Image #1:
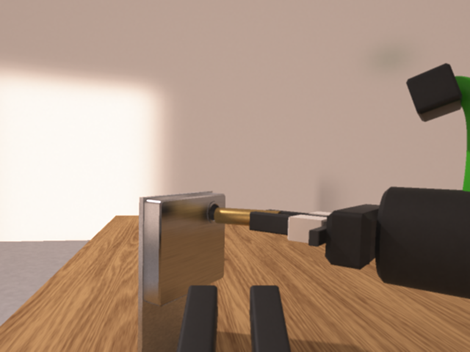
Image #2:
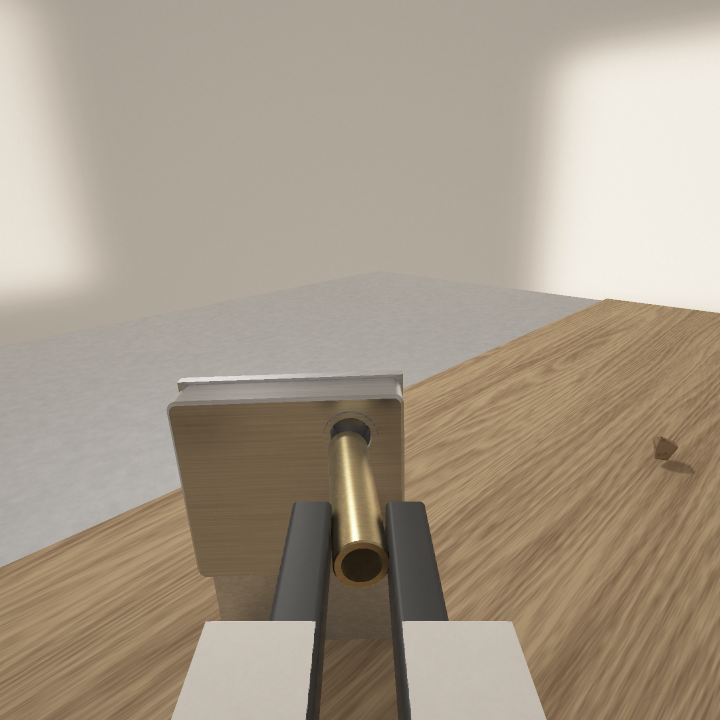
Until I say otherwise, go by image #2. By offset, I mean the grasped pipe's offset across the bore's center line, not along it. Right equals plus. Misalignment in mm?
-0.8 mm
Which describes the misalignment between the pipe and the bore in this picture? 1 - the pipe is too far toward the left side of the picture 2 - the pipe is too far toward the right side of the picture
1
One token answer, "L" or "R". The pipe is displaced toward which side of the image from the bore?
L
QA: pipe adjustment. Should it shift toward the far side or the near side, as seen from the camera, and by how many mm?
Near side, 2.2 mm
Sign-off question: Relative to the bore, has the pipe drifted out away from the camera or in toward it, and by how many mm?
Out away from the camera, 2.2 mm
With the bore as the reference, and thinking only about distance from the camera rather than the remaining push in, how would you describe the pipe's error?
Further from the camera than the target
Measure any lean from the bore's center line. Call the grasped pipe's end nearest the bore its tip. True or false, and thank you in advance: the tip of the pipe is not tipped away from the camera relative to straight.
False
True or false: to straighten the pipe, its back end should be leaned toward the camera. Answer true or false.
false
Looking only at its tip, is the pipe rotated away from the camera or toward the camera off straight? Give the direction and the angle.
Away from the camera, 2°
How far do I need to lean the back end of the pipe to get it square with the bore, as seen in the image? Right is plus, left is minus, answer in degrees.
-5°
